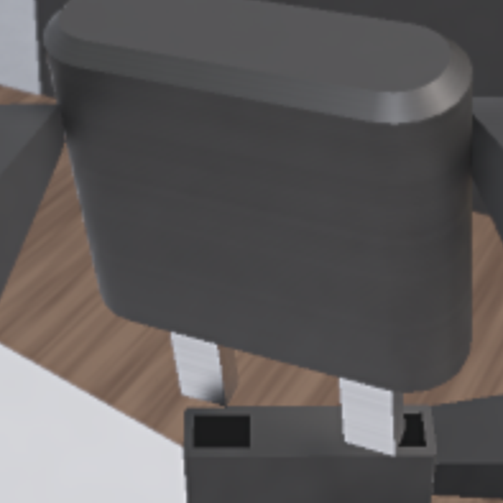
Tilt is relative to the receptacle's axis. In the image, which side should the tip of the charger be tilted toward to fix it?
Left
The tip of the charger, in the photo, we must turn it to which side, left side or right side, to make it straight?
left
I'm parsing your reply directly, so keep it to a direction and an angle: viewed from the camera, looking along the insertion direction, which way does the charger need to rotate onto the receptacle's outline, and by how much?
counterclockwise 23°
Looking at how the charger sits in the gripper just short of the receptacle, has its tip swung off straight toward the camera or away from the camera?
Its tip has swung 3° toward the camera.
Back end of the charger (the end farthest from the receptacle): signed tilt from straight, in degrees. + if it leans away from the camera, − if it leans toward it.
3°
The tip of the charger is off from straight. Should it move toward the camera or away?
away
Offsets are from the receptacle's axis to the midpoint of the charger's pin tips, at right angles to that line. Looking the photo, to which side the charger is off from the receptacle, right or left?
Left
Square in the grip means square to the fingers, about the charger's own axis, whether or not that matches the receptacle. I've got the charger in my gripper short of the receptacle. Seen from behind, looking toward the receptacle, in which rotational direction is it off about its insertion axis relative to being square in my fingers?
Clockwise
